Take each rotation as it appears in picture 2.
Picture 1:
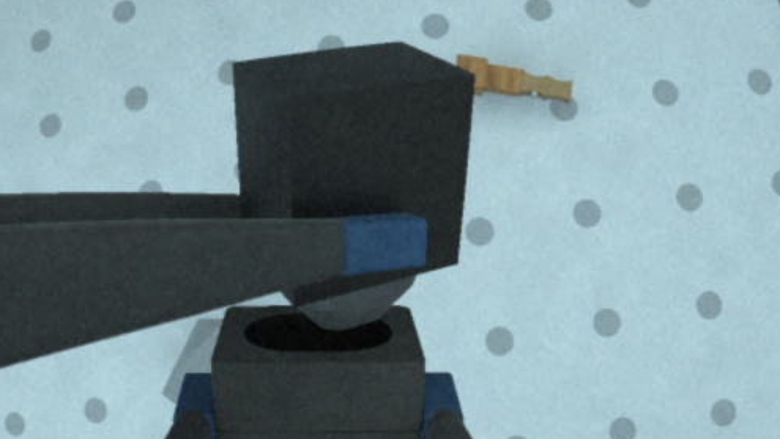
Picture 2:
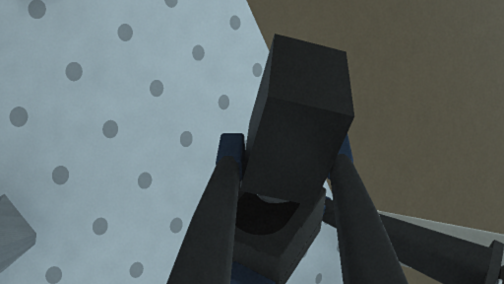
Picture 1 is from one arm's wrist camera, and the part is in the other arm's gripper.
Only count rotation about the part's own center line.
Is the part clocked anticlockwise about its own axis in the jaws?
no
